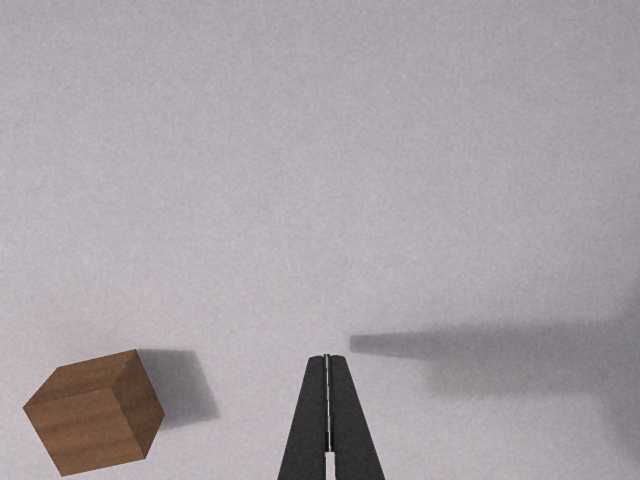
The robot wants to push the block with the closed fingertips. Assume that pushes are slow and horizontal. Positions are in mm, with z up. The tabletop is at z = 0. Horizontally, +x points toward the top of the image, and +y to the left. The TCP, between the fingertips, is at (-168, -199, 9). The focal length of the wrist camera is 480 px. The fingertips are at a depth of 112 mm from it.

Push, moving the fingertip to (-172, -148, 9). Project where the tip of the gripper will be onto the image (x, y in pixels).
(113, 378)

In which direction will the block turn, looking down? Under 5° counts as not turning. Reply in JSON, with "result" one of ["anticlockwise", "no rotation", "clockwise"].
{"result": "anticlockwise"}
